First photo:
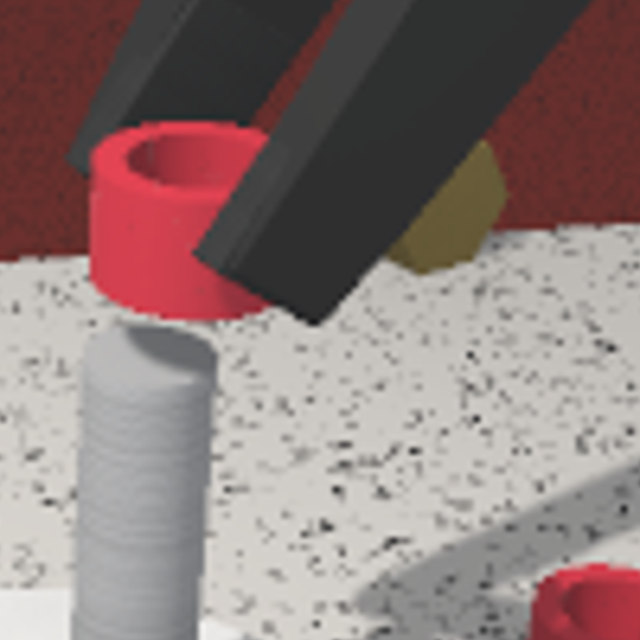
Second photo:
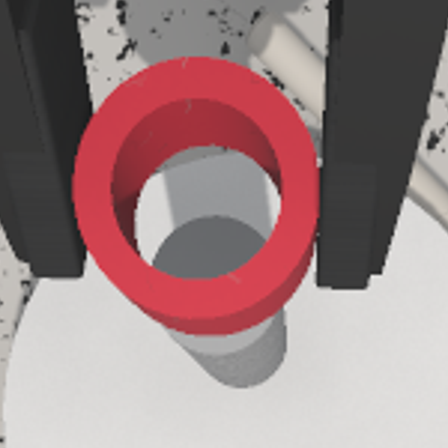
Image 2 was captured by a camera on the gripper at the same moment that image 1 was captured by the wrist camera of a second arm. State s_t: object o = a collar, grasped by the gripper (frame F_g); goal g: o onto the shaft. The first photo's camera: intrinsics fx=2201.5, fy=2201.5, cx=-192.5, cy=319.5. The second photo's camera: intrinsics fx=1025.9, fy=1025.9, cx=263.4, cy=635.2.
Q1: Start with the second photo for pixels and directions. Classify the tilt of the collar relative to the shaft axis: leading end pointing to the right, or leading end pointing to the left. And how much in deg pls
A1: 0°
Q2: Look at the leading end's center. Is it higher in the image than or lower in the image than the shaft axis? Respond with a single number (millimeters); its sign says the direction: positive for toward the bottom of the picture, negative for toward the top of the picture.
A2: -5.1
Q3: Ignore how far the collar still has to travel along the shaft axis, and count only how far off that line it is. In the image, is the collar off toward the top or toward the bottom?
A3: Top
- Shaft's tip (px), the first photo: [150, 354]
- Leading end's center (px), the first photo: [190, 277]
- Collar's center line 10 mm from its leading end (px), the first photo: [195, 202]
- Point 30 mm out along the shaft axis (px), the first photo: [162, 130]
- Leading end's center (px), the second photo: [209, 225]
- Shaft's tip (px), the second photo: [215, 285]
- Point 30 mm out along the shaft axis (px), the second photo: [189, 233]
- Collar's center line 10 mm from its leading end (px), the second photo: [201, 203]
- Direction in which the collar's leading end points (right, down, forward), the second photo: [0.03, -0.17, 0.99]
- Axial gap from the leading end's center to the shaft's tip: 9.7 mm
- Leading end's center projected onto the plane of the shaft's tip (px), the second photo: [216, 242]
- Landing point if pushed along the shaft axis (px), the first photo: [185, 346]
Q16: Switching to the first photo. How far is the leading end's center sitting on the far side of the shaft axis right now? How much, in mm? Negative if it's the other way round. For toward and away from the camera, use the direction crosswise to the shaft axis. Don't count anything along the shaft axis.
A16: 2.8
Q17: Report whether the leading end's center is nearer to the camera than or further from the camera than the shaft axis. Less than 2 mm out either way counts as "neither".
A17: Further
